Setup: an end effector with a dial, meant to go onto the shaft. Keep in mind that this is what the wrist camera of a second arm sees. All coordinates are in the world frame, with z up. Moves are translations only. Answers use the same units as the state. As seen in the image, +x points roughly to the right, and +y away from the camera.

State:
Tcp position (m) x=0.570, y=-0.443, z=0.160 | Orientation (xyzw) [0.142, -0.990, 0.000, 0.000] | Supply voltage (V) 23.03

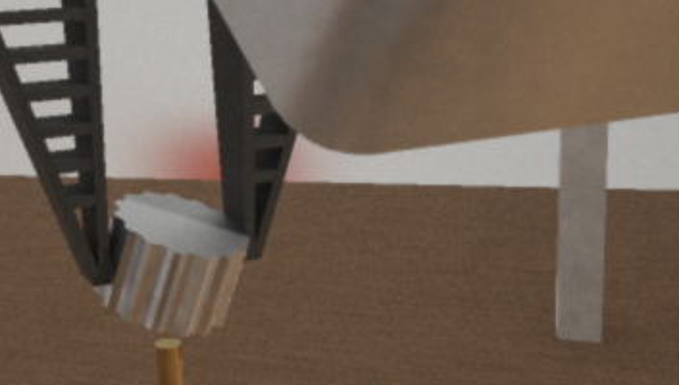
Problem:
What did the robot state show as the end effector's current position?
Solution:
x=0.570, y=-0.443, z=0.160
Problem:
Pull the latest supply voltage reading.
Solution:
23.03 V
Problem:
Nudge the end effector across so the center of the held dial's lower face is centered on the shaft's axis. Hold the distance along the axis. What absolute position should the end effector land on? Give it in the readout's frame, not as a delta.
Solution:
x=0.571, y=-0.446, z=0.160
